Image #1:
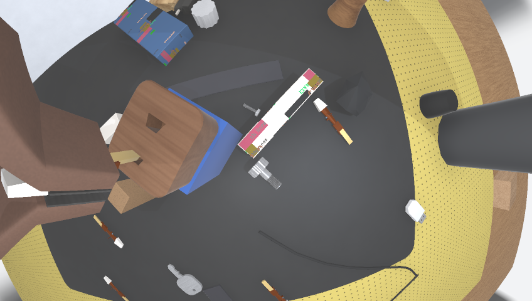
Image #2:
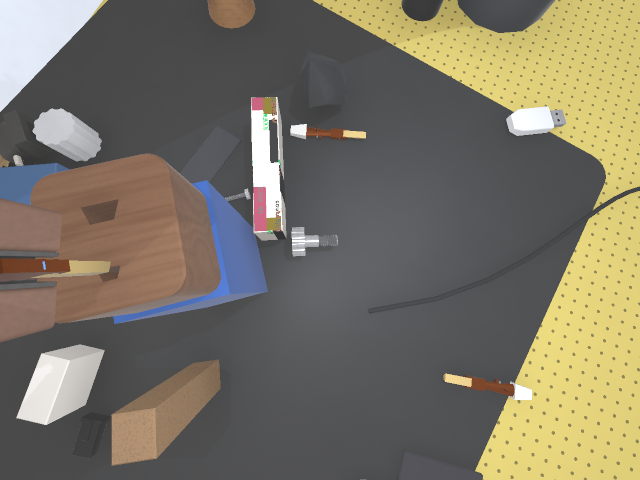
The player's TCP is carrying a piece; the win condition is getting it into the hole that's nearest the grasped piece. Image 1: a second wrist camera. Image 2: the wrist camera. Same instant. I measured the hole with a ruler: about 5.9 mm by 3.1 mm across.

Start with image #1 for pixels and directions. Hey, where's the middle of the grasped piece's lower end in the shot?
(135, 155)
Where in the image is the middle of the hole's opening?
(136, 159)
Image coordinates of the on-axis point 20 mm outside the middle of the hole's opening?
(104, 162)
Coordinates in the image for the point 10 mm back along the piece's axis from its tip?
(119, 158)
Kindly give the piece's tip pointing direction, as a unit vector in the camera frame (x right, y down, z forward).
[0.02, -0.08, 1.00]
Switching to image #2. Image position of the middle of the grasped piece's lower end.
(101, 268)
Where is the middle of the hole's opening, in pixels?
(108, 274)
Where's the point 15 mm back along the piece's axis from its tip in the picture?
(45, 269)
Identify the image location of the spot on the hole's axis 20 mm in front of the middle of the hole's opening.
(29, 268)
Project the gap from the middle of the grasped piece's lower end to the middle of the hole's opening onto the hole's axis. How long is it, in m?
0.0012 m
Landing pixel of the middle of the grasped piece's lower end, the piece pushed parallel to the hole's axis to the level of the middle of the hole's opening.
(105, 268)
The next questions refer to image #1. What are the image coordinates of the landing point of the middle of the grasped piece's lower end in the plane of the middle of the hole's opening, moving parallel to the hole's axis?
(136, 155)
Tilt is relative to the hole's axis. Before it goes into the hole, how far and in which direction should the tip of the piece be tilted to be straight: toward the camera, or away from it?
3° away from the camera
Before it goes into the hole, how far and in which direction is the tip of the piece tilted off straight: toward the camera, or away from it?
3° toward the camera
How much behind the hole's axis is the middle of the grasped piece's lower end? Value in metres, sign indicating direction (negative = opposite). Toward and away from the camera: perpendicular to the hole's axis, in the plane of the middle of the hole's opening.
-0.0003
